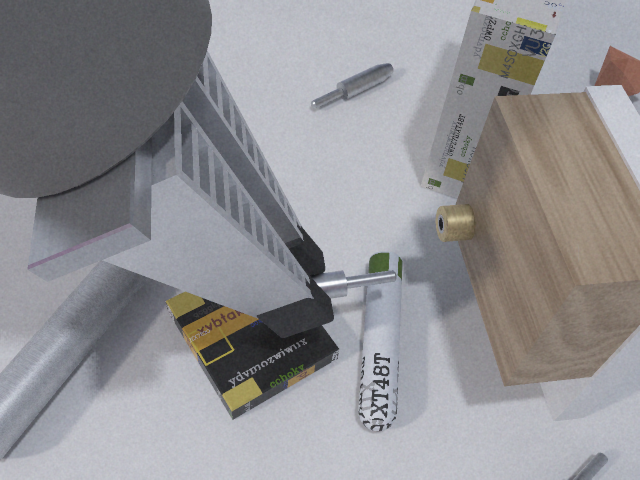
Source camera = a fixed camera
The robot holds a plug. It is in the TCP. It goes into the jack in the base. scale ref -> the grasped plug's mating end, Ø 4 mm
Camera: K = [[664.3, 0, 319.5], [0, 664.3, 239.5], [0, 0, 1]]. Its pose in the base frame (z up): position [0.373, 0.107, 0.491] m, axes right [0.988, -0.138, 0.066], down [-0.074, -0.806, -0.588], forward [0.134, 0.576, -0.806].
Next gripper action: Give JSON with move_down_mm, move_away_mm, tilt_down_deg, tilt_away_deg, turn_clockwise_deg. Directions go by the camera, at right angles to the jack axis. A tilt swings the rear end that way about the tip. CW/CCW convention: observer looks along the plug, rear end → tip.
{"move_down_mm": -16.2, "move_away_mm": -7.5, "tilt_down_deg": -4, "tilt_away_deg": 2, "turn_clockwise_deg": 0}

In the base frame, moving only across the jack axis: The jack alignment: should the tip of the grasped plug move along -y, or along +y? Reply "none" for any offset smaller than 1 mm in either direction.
+y

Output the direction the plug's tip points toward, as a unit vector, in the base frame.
[1.00, 0.07, 0.01]

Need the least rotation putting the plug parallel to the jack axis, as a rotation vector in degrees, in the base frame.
[0, 0, -4]

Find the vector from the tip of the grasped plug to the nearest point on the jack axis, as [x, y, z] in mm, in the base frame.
[0.0, 9.2, 15.3]
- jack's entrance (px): (441, 224)
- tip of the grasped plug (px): (395, 275)
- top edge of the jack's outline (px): (440, 217)
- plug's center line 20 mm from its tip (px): (338, 284)
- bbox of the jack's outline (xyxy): [438, 217, 443, 230]
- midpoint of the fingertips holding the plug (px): (302, 293)
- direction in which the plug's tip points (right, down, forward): [0.98, -0.13, 0.17]
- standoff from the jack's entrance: 15.2 mm
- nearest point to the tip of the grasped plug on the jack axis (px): (396, 227)
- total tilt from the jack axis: 4 deg
